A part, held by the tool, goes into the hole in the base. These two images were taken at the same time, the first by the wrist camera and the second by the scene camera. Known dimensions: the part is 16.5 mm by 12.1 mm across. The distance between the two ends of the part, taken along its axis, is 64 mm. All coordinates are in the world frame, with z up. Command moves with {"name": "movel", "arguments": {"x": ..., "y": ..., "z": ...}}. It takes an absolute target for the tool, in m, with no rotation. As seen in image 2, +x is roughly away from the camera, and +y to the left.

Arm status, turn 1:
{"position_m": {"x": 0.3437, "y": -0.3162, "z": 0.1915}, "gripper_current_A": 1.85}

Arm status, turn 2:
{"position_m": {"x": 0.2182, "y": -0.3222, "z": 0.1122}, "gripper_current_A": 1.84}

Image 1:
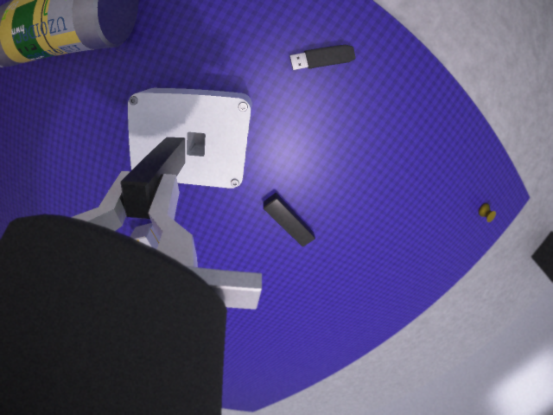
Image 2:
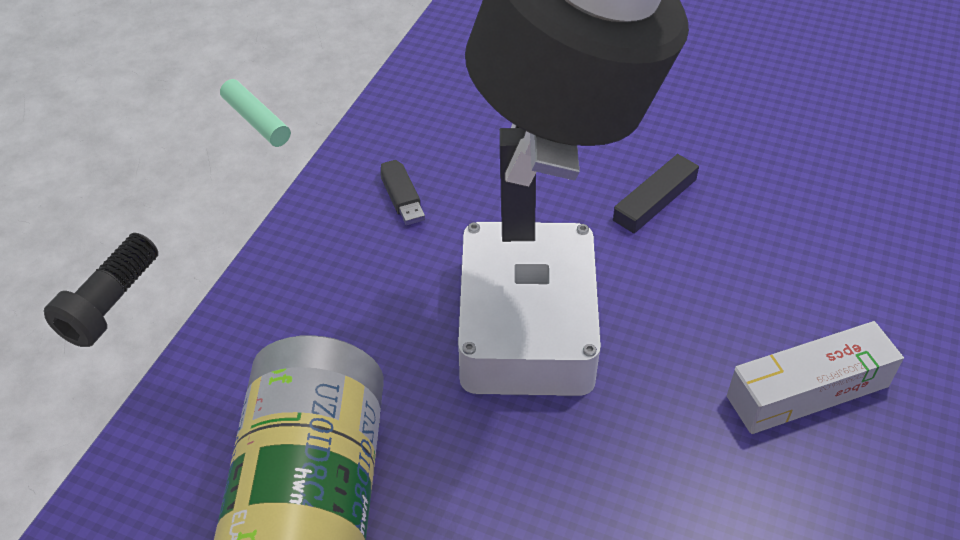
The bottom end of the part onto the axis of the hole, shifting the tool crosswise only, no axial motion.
{"name": "movel", "arguments": {"x": 0.2231, "y": -0.3298, "z": 0.1122}}
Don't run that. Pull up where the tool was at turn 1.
{"x": 0.3437, "y": -0.3162, "z": 0.1915}
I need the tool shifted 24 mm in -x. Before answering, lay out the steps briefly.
Now at {"x": 0.2182, "y": -0.3222, "z": 0.1122}
Move by {"x": -0.0240, "y": 0.0000, "z": 0.0000}
x: 0.2182 - 0.0240 = 0.1942
y: -0.3222 + 0.0000 = -0.3222
z: 0.1122 + 0.0000 = 0.1122
Final answer: {"name": "movel", "arguments": {"x": 0.1942, "y": -0.3222, "z": 0.1122}}
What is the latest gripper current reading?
1.84 A
